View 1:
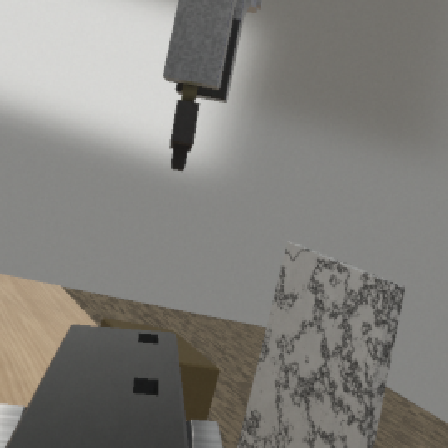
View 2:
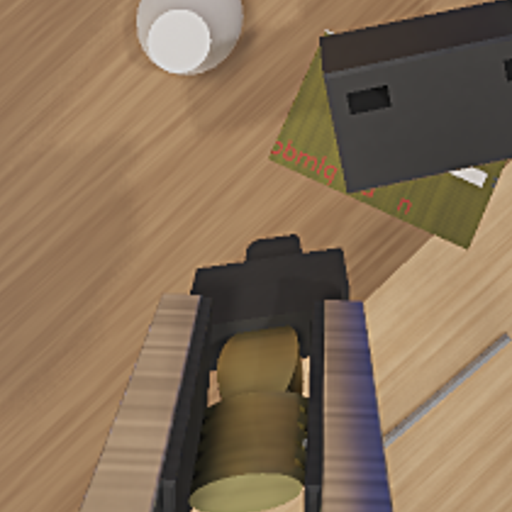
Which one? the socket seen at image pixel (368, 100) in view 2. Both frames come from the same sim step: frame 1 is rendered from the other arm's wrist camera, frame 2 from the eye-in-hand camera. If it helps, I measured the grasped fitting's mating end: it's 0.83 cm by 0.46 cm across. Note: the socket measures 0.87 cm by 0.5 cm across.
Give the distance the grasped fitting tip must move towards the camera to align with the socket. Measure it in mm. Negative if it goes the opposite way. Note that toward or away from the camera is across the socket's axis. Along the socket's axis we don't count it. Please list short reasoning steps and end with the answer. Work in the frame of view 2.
View 2: tip at (277, 247), socket at (368, 100)
View 1: tip at (177, 169), socket at (148, 338)
Let g be the gap along the axis, d the offset away from view 2's camera, and s the offset to the right in view 2
s ≈ -18.8 mm
In view 2 it looks 18.3 mm out along the axis: 0.54 g + 0.84 d + 0.08 s = 18.3
In view 1 it looks 44.8 mm out along the axis: 0.97 g + 0.02 d - 0.25 s = 44.8
Solving: g = 41.4 mm, d = -3.0 mm
So: -3.0

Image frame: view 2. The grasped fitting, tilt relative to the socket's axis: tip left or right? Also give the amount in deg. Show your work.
Tip at (277, 247)
30 mm back along its center line: (256, 411)
If it were straight, that would be at (277, 426)
The difference has a component of 19.8 px left
At about 8.15 px/mm, that's 19.8 / 8.15 = 2.4 mm
Its rear end leans asin(2.4 / 30) = 5° that way, so its tip points right
So: 5° right

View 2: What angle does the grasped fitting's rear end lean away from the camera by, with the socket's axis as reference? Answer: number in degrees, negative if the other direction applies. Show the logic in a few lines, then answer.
Tip at (277, 247)
30 mm back along its center line: (256, 411)
If it were straight, that would be at (277, 426)
The difference has a component of 16.7 px towards the camera
At about 6.94 px/mm, that's 16.7 / 6.94 = 2.4 mm
Its rear end leans asin(2.4 / 30) = 5° that way, so its tip points away from the camera
So: -5

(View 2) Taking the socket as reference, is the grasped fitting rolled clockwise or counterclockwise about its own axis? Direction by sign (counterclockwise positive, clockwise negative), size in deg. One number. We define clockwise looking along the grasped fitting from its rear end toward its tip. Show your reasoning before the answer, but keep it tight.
Across its tip, its midline runs from (257, 250) to (296, 244)
Matched to the socket, that would run from (257, 250) to (296, 243)
So it's rolled about 1° clockwise
So: -1

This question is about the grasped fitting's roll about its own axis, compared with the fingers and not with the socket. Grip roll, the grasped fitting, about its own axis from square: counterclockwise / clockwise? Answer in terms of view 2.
counterclockwise

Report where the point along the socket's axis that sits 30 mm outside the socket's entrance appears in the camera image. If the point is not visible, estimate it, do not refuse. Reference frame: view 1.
(157, 213)

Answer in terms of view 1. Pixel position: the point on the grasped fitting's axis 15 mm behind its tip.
(185, 119)

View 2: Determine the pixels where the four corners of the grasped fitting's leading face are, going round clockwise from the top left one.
(255, 239), (294, 234), (298, 254), (259, 260)

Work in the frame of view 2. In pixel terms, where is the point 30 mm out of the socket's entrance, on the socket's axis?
(387, 199)

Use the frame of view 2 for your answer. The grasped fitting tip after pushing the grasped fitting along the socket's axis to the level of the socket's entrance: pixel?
(276, 97)

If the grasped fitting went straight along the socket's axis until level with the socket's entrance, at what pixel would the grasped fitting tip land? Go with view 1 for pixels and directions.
(166, 321)

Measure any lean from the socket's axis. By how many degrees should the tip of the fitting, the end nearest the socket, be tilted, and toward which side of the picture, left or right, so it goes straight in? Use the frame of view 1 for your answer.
5° to the right

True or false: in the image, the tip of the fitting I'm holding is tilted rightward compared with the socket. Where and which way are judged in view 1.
False
